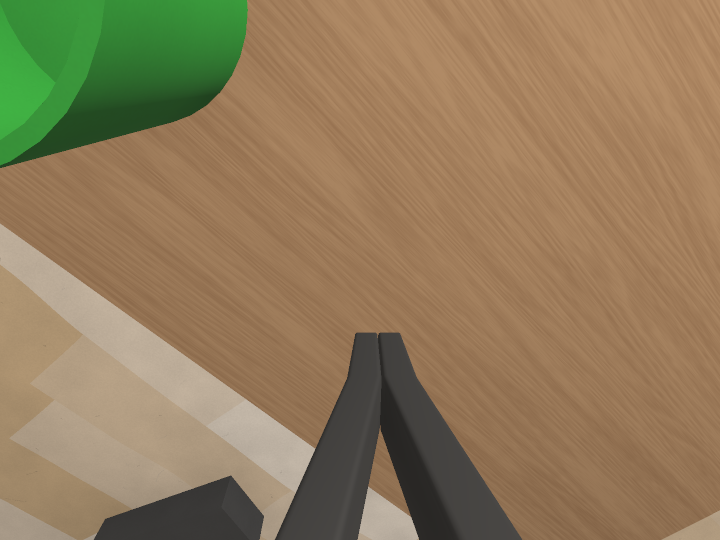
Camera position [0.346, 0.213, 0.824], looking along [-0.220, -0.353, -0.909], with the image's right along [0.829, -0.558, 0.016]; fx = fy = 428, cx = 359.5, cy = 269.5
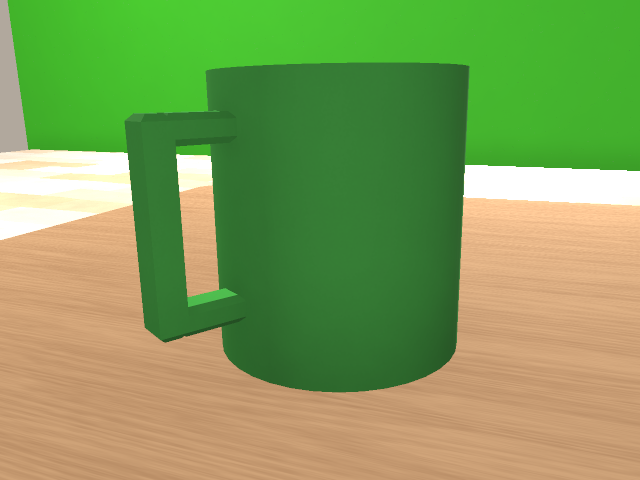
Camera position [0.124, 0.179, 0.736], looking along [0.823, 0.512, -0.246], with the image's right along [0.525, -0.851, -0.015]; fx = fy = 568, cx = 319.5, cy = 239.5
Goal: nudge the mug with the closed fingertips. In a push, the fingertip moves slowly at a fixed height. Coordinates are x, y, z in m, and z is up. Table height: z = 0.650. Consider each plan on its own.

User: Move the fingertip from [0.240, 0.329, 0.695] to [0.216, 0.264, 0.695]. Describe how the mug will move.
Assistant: It slides, and turns counterclockwise by about 40° (seen from above).

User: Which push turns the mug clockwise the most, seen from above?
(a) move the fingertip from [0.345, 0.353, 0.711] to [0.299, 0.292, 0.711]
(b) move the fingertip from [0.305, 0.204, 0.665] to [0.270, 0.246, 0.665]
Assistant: (b)

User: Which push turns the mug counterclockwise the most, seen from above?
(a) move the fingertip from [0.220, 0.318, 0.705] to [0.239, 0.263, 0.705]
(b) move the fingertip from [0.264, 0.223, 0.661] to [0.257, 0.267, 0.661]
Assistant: (a)
